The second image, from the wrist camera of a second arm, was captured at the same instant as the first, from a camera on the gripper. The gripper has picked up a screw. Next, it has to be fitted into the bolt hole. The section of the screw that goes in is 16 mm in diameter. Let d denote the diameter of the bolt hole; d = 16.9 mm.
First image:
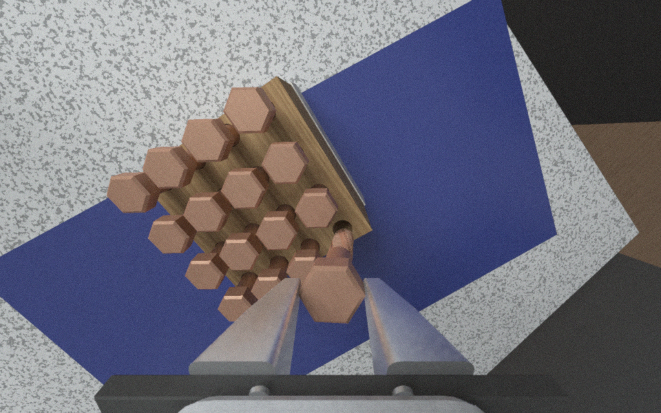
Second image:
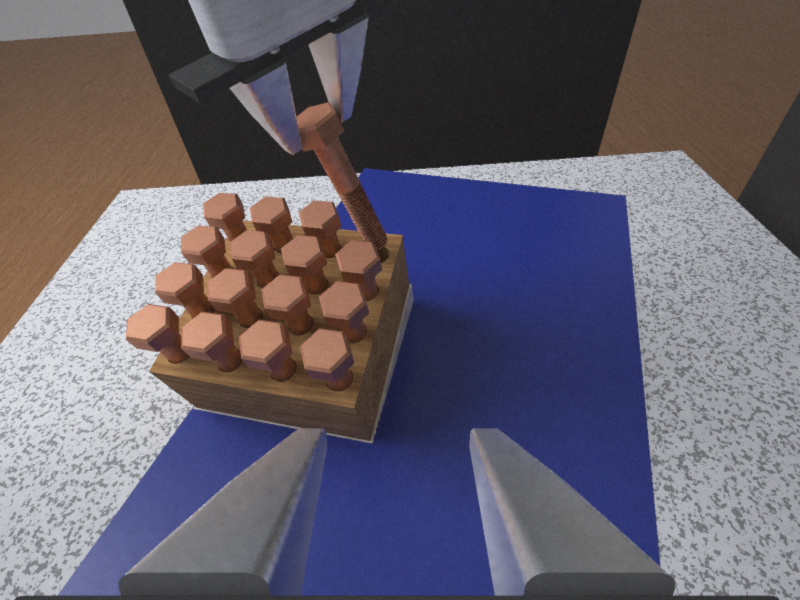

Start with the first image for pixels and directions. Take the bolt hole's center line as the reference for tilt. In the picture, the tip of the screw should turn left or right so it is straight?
left
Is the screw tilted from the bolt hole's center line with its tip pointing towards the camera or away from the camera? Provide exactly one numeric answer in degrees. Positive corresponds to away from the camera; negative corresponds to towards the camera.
+14
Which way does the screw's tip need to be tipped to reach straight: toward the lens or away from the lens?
Toward the lens, by 14°.
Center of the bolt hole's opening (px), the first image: (342, 229)
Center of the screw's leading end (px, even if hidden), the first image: (343, 238)
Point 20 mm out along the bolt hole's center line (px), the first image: (343, 240)
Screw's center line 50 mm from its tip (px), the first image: (339, 259)
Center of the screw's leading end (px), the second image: (377, 243)
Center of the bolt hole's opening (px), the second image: (378, 254)
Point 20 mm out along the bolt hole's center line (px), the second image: (374, 235)
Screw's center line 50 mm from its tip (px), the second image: (347, 185)
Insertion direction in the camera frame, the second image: [0.09, 0.57, 0.82]
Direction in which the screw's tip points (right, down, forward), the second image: [0.33, 0.61, 0.72]
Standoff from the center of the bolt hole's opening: 12.8 mm
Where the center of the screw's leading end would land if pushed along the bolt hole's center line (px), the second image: (380, 255)
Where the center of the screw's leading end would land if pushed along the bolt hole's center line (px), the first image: (343, 230)
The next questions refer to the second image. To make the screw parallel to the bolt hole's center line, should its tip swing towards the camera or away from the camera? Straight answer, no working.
Away
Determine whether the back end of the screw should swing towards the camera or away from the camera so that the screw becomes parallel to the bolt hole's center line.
Towards
